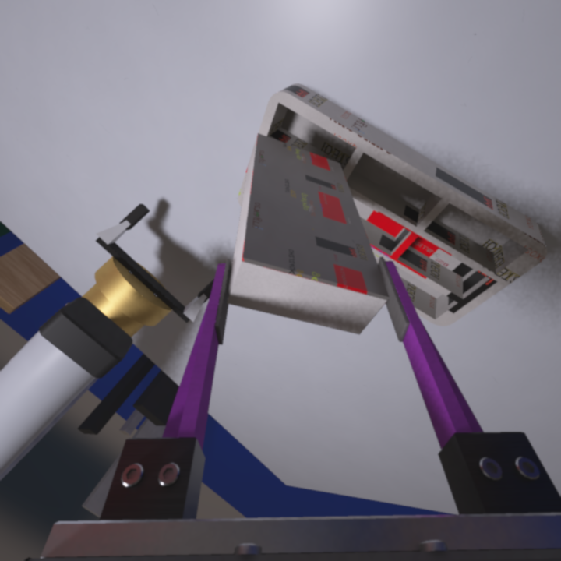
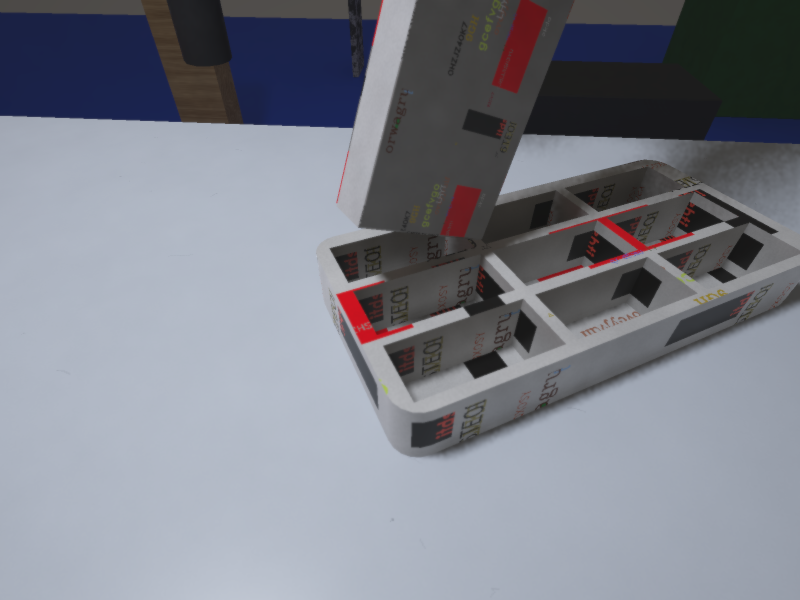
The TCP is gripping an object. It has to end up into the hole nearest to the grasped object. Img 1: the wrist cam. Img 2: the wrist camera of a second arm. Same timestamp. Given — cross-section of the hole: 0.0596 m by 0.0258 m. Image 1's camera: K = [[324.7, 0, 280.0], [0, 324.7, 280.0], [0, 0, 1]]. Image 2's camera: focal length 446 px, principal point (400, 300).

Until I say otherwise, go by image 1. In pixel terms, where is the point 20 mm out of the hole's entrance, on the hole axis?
(299, 152)

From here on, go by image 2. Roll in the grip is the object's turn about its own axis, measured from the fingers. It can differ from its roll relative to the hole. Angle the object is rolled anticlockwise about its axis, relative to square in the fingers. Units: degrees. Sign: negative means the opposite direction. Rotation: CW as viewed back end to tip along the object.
-20.5

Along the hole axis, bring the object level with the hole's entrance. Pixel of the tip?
(410, 260)

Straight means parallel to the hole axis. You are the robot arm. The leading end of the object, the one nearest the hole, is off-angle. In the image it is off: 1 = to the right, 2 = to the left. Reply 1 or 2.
2

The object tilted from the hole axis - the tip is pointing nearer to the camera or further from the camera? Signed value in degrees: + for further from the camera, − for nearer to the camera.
-17.1

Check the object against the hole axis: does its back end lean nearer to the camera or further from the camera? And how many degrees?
further, 17.1 deg

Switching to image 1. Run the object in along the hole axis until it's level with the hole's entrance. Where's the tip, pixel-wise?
(302, 155)

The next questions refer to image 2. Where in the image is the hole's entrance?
(402, 247)

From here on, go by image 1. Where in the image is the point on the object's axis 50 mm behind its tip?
(297, 200)

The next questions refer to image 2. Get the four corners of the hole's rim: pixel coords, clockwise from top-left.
(329, 248), (447, 217), (474, 247), (348, 283)

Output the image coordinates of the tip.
(411, 223)

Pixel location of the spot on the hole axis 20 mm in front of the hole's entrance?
(402, 208)

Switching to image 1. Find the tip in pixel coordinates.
(293, 164)

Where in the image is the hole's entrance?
(309, 142)

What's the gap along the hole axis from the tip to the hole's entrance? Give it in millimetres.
18.8 mm

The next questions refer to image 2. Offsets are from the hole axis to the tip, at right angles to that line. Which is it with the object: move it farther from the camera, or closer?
Move it farther from the camera, 9.2 mm.

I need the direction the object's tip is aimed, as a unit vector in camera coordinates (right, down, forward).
[-0.28, 0.86, 0.43]

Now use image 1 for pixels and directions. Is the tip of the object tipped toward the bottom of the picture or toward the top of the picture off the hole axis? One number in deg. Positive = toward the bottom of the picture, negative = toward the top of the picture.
-0.4

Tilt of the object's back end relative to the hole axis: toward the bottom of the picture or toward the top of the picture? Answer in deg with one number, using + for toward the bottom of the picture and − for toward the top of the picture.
0.4
